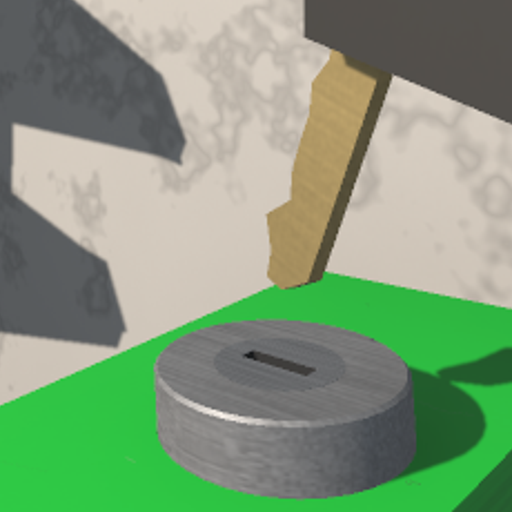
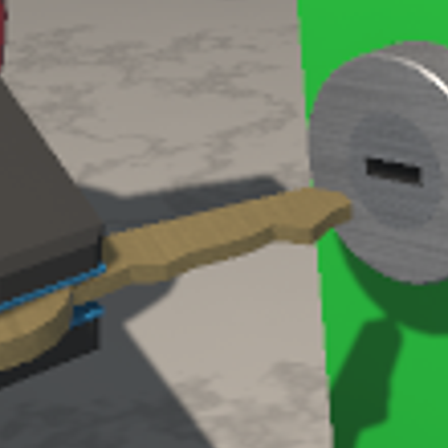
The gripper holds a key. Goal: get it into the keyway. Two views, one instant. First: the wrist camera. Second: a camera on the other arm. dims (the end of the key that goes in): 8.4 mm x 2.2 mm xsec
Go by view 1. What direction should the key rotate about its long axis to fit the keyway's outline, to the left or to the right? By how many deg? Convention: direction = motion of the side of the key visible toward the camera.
13 degrees right
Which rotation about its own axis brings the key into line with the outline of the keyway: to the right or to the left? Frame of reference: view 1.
right
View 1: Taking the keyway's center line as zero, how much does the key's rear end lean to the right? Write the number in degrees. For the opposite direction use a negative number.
+19
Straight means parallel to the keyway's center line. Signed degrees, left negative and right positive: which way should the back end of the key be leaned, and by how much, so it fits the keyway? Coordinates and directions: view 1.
-19°
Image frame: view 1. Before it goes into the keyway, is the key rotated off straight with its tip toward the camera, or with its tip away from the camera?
It's rotated with its tip away from the camera.
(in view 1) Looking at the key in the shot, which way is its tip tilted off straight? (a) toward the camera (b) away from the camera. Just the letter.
b
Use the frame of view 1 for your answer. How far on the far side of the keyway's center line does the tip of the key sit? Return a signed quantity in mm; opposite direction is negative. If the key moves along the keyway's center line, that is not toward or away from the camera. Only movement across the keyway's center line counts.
+1.5
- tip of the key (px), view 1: [281, 282]
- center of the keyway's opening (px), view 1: [278, 362]
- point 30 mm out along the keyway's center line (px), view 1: [262, 94]
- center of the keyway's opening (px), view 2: [393, 171]
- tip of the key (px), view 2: [347, 206]
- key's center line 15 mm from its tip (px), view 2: [223, 237]
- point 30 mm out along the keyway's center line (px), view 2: [206, 251]
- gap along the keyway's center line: 8.5 mm
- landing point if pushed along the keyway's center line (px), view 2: [395, 185]
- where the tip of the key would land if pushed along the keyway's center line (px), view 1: [285, 357]
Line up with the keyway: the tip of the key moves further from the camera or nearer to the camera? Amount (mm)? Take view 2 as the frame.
0.6 mm nearer
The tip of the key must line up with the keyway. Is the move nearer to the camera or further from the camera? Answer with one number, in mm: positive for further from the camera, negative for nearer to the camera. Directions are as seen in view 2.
-0.6
